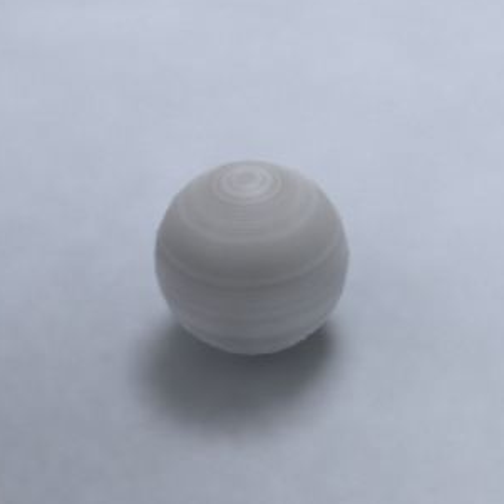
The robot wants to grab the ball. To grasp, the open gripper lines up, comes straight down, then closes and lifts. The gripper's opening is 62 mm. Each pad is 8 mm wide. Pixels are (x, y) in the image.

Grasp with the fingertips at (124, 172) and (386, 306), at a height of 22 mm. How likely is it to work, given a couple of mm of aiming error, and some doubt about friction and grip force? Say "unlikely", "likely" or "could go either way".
could go either way
